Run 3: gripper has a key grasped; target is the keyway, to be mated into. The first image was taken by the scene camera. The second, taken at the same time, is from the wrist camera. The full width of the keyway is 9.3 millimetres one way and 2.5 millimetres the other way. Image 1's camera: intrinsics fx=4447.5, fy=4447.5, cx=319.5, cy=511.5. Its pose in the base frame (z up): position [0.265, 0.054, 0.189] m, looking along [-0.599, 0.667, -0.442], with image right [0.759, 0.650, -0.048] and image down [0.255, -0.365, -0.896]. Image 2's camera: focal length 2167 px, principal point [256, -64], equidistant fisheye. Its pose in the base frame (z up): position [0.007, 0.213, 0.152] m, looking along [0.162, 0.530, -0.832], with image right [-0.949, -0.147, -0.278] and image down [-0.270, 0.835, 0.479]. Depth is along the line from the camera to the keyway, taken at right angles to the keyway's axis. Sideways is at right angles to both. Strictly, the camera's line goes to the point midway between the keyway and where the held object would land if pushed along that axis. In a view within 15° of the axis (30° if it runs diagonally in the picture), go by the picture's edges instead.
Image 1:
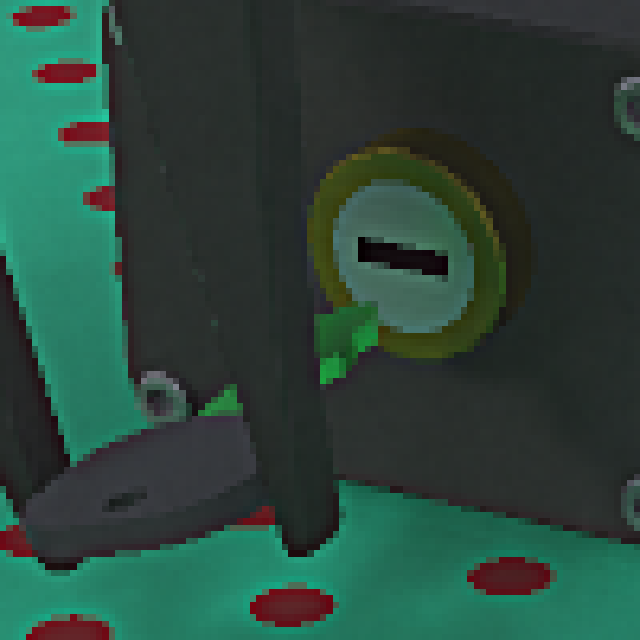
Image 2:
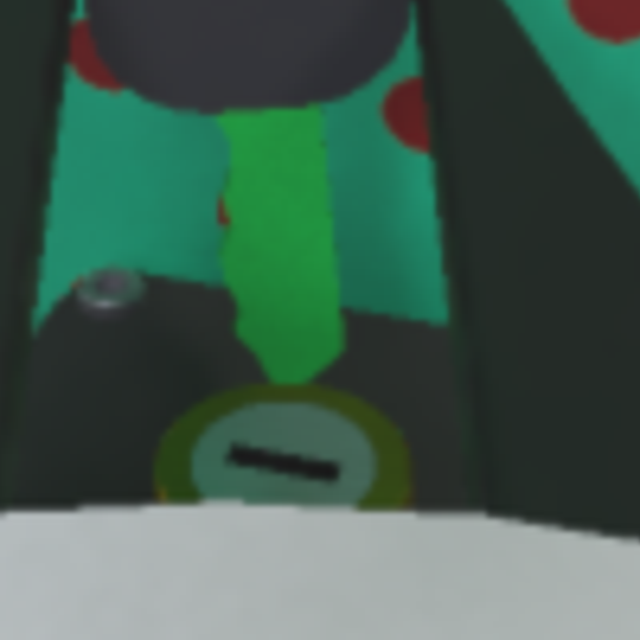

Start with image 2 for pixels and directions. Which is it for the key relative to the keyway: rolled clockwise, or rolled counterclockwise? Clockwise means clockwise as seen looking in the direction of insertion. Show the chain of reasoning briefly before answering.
Across its tip, its midline runs from [273, 376] to [306, 374]
Matched to the keyway, that would run from [274, 373] to [306, 377]
So it's rolled about 16° counterclockwise
Final answer: Counterclockwise

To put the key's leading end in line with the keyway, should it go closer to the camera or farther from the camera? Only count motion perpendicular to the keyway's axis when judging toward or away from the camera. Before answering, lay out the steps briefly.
Image 2: tip at [290, 375], keyway at [283, 463]
Image 1: tip at [365, 313], keyway at [403, 257]
Let g be the gap along the axis, d the offset away from image 2's camera, and s the offset to the right in image 2
s ≈ 0.6 mm
In image 2 it looks 7.0 mm out along the axis: 0.72 g + 0.69 d = 7.0
In image 1 it looks 2.1 mm across the axis (down is positive): 0.92 d - 0.4 s = 2.1
Solving: g = 7.3 mm, d = 2.5 mm
Final answer: Closer

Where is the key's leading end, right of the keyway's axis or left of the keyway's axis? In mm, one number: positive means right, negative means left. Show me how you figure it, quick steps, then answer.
Tip at [290, 375], keyway at [283, 463]
Gap along the axis ≈ 7.3 mm
Pushed straight in, it lands at [290, 442]
Its miss has a component of 7.1 px right
Scale that way ≈ 12.4 px/mm
Offset = 7.1 / 12.4 = 0.6 mm
Final answer: 0.6

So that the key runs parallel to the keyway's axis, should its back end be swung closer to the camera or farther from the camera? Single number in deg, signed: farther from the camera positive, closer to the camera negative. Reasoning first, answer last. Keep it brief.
Tip at [290, 375]
30 mm back along its center line: [254, 55]
If it were straight, that would be at [290, 58]
The difference has a component of 4.3 px farther from the camera
At about 7.63 px/mm, that's 4.3 / 7.63 = 0.6 mm
Its back end leans asin(0.6 / 30) = 1° that way, so its tip points closer to the camera
Final answer: -1

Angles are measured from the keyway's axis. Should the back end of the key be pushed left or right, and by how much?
Right, 5°

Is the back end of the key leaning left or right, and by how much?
Left, 5°

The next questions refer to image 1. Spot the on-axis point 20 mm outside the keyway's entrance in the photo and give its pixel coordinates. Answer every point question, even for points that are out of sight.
[288, 338]

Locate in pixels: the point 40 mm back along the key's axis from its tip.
[156, 494]

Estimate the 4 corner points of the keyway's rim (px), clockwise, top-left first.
[358, 236], [447, 253], [448, 278], [360, 261]

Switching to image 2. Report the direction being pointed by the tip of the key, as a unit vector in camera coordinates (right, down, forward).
[0.09, 0.87, 0.48]

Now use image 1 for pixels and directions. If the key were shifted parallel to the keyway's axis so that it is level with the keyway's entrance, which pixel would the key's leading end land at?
[405, 284]
